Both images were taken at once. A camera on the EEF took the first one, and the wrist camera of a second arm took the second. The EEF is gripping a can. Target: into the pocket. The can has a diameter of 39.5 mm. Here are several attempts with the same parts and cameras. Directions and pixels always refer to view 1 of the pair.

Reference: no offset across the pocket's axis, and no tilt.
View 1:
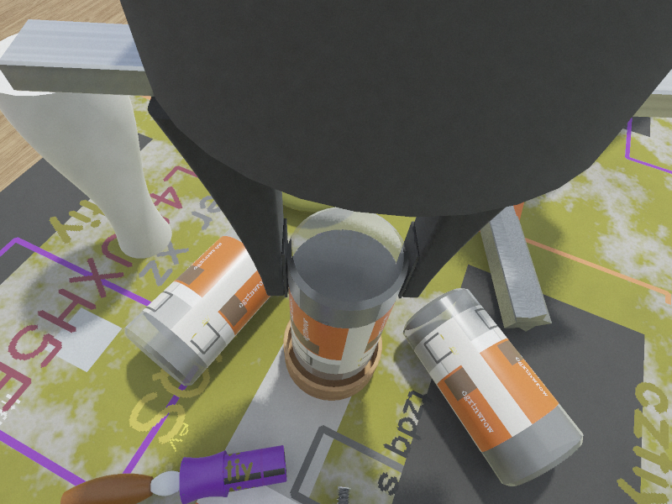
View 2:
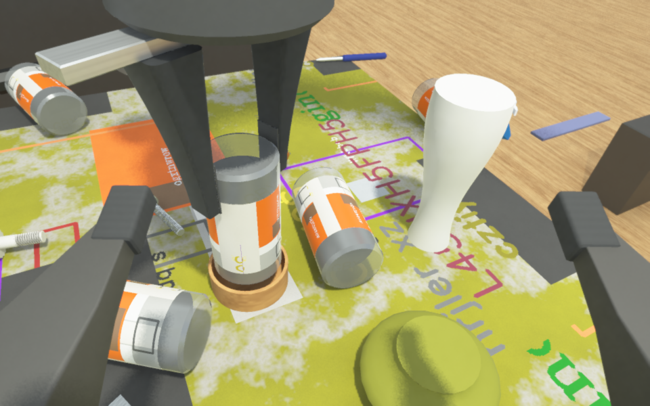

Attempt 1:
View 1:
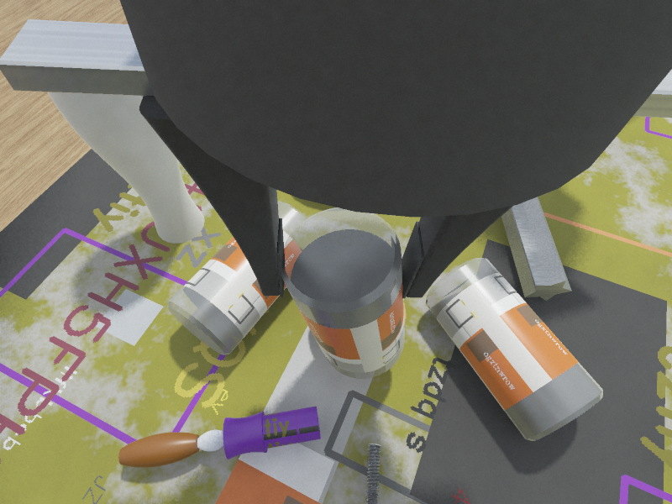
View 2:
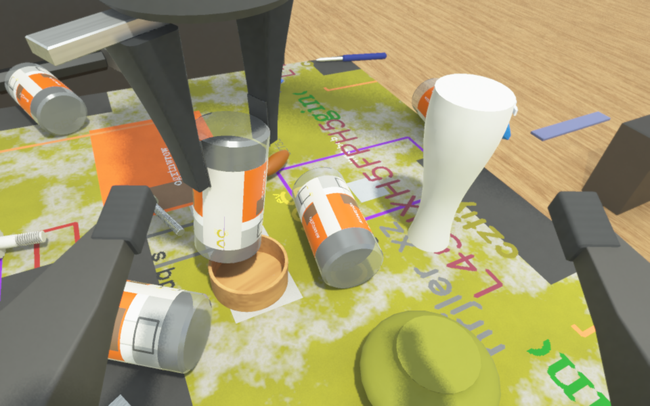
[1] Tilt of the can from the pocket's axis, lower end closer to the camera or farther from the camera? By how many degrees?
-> farther, 2°

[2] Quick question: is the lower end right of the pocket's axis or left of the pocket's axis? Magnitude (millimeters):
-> right, 4 mm

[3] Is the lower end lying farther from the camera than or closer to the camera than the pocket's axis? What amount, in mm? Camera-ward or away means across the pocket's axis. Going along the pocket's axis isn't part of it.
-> closer, 16 mm
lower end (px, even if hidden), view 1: [362, 338]
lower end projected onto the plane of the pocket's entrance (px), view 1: [362, 341]

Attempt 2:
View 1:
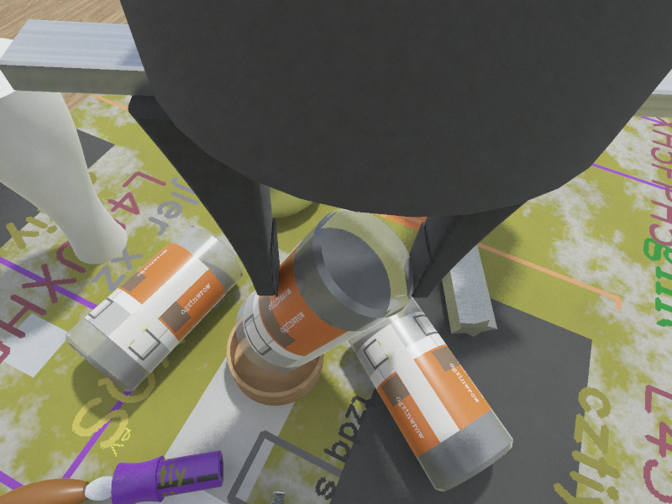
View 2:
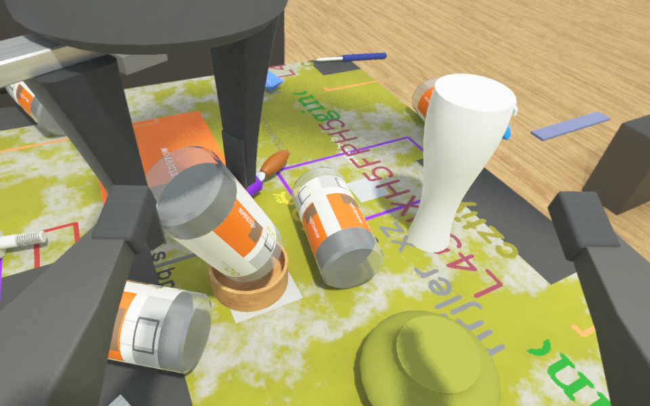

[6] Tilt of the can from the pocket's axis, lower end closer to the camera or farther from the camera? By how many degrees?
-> farther, 8°

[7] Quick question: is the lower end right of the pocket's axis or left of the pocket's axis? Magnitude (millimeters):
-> right, 1 mm

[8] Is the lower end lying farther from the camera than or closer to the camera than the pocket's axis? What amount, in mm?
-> farther, 3 mm
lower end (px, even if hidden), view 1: [275, 330]
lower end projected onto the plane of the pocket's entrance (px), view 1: [277, 339]

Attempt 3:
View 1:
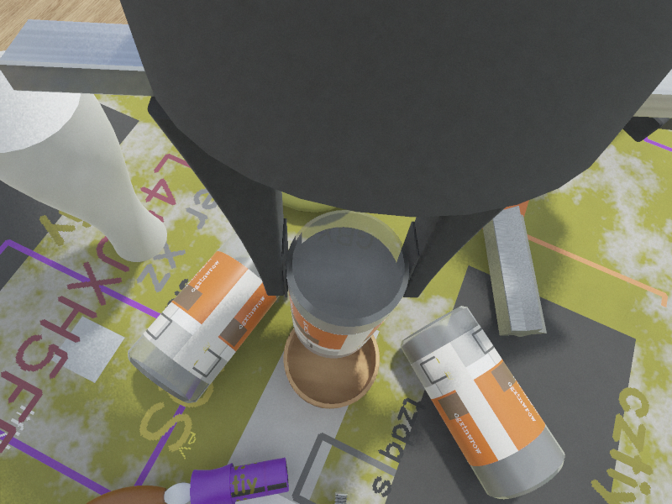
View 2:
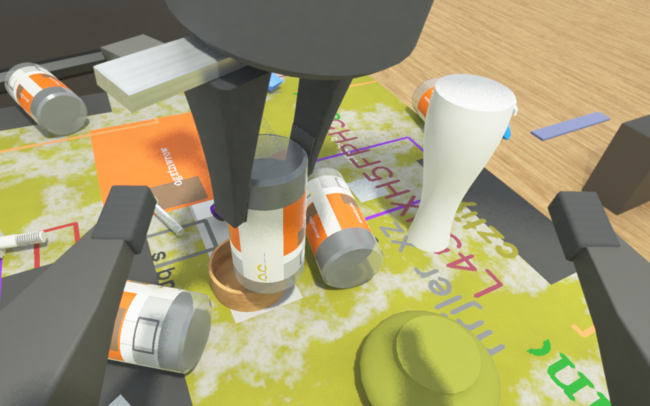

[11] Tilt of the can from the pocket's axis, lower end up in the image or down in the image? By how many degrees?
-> 0°

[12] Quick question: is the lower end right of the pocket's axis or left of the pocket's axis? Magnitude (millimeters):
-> 0 mm

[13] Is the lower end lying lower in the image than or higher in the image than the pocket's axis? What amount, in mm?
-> higher, 18 mm
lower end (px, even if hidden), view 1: [333, 317]
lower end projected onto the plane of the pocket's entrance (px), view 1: [332, 321]

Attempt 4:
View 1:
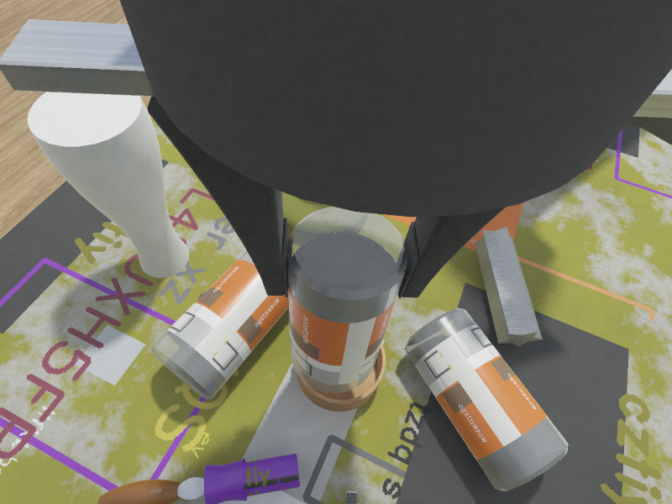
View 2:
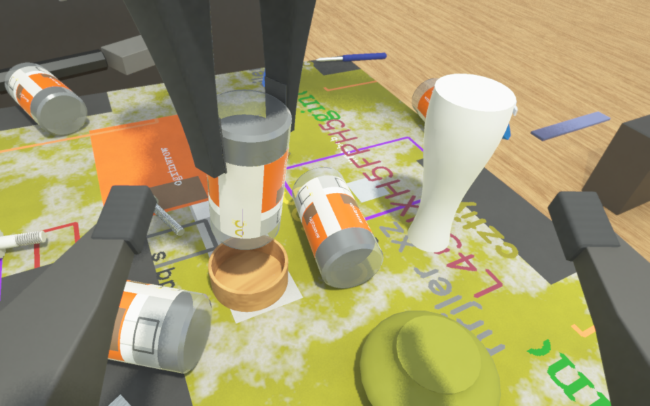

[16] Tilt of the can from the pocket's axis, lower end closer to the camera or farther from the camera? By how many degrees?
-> closer, 7°

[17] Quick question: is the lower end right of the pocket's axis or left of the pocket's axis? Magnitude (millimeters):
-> left, 4 mm

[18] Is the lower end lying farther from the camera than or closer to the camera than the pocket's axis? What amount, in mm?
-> closer, 7 mm
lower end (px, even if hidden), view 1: [333, 352]
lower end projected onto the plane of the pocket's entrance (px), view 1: [330, 367]

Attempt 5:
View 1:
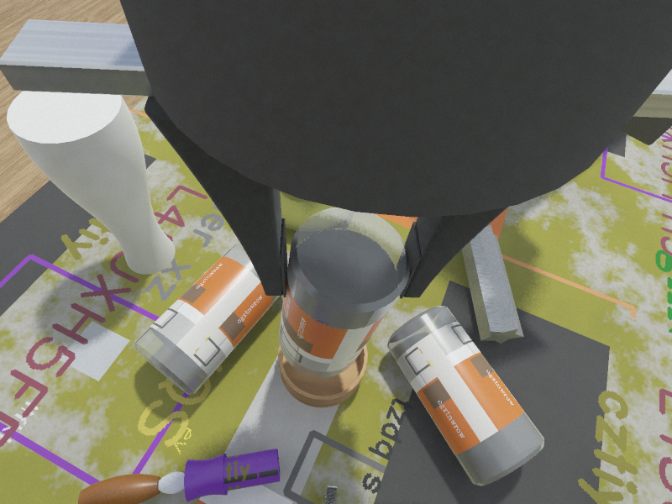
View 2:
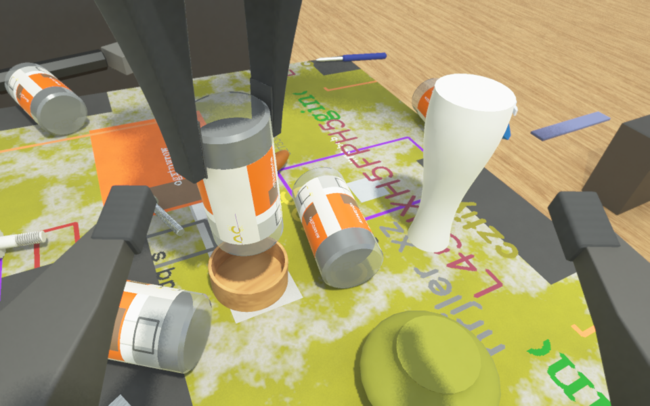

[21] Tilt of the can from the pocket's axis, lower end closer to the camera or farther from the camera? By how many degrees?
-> 0°

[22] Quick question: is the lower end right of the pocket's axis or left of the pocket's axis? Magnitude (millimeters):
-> left, 3 mm

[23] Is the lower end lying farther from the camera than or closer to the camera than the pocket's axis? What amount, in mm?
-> closer, 1 mm
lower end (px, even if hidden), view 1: [320, 337]
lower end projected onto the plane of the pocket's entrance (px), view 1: [318, 353]
